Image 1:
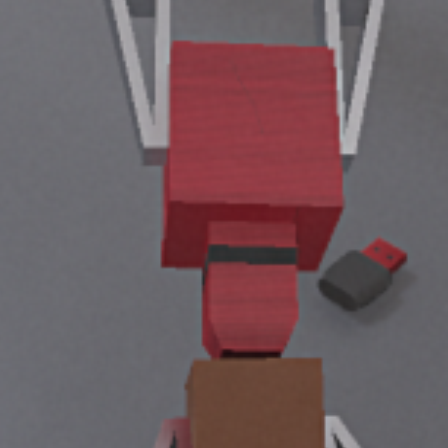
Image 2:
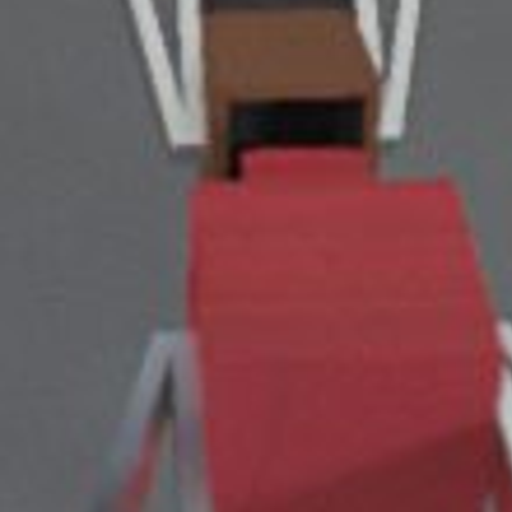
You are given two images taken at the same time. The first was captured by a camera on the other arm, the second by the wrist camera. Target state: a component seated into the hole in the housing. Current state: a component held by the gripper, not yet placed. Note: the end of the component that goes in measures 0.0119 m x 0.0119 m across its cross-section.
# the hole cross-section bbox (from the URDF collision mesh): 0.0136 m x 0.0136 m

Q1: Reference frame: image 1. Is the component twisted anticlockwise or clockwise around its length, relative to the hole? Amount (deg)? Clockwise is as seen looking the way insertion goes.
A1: 0 degrees

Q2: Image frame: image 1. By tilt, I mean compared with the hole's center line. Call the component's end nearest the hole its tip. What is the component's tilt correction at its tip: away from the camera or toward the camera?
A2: The tip needs 6° away from the camera.

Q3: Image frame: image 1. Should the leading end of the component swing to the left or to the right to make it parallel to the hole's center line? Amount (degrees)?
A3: right, 1 degree
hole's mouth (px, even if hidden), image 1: (250, 371)
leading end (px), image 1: (248, 359)
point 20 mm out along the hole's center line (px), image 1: (245, 230)
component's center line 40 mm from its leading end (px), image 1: (245, 103)
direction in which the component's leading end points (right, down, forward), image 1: [-0.04, 0.91, -0.42]
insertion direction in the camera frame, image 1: [0.00, 0.94, -0.33]
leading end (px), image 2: (298, 184)
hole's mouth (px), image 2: (295, 160)
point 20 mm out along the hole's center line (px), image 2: (325, 259)
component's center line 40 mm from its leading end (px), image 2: (344, 449)
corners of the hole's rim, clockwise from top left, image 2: (228, 100), (366, 95), (361, 219), (225, 224)
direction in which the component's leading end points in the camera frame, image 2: [-0.03, -0.44, 0.90]
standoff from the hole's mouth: 2 mm
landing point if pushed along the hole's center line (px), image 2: (295, 174)
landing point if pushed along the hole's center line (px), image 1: (249, 373)
